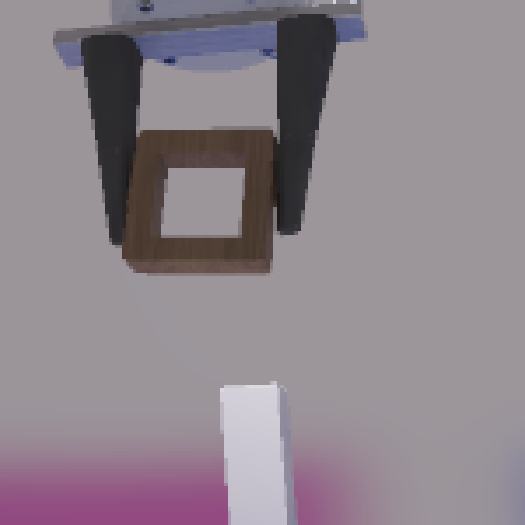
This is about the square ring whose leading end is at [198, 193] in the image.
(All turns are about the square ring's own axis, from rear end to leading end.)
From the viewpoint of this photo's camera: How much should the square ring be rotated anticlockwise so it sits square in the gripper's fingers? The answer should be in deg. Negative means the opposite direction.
5
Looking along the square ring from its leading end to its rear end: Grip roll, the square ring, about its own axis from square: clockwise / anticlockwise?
Clockwise
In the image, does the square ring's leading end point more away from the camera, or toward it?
Toward
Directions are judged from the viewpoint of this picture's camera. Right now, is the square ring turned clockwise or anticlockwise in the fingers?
Clockwise
